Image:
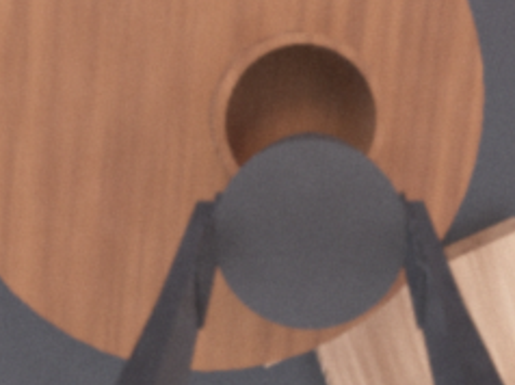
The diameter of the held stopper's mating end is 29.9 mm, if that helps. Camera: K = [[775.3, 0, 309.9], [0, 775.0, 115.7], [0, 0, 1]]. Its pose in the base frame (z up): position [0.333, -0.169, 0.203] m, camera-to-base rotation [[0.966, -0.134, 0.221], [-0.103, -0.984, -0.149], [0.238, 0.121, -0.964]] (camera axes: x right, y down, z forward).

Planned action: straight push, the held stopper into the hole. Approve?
No. Swing the held stopper's rear end 14° right, pivoting on its leading end. Move the held stopper 1 mm left and 15 mm up in the image. Then slide it straight in.
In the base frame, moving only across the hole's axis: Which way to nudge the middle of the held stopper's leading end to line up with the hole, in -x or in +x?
+x
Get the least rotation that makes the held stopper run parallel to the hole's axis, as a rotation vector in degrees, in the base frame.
[2, 14, 0]
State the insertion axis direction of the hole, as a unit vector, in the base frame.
[0.00, 0.00, -1.00]
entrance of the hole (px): (302, 121)
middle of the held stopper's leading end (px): (310, 202)
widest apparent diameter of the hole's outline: 156 px
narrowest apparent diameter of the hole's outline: 150 px
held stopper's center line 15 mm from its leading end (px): (310, 222)
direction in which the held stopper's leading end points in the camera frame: [0.00, -0.12, 0.99]
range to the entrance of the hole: 15.0 cm
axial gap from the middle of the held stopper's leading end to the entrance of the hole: 3 mm
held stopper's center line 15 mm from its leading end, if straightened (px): (330, 221)
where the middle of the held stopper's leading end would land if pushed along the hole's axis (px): (306, 198)
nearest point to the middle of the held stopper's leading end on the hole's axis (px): (306, 123)
